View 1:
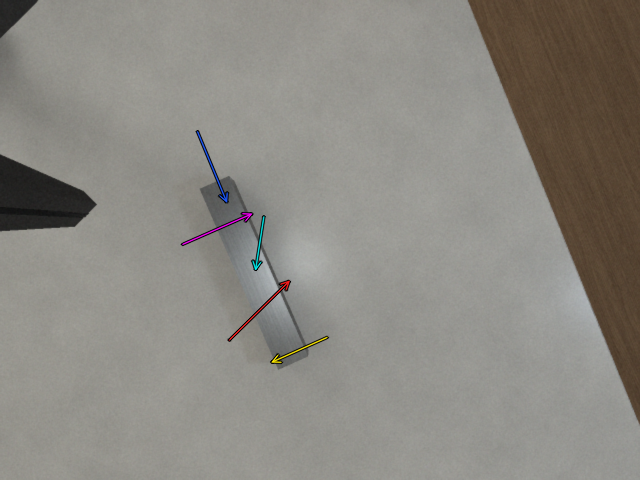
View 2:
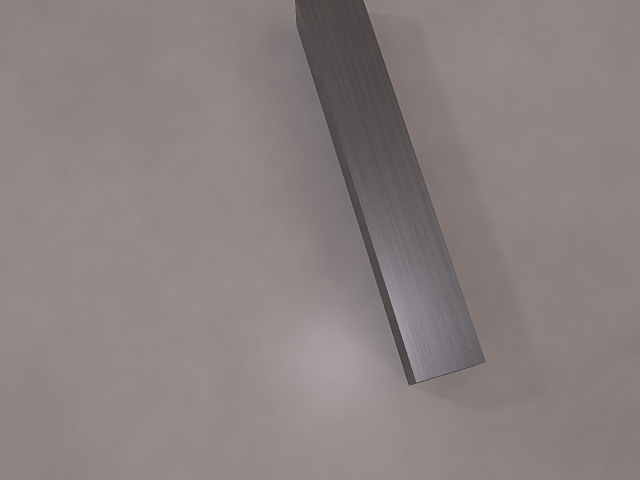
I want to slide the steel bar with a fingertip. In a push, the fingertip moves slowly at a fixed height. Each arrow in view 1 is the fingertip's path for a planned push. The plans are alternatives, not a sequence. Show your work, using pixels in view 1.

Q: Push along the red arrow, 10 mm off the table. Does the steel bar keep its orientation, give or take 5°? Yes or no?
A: Center of mass: [255, 271]
Path: [229, 340] to [289, 281]
Looking along the push, its line passes 25 mm right of the center of mass.
Pushing on the right turns it counterclockwise.
Answer: No

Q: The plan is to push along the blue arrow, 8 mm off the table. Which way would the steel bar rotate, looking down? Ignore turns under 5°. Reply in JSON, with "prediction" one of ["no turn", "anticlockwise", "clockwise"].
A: Center of mass: [255, 271]
Path: [197, 131] to [226, 201]
The line of the push goes through the center of mass.
That leaves almost no lever to turn it.
Answer: {"prediction": "no turn"}
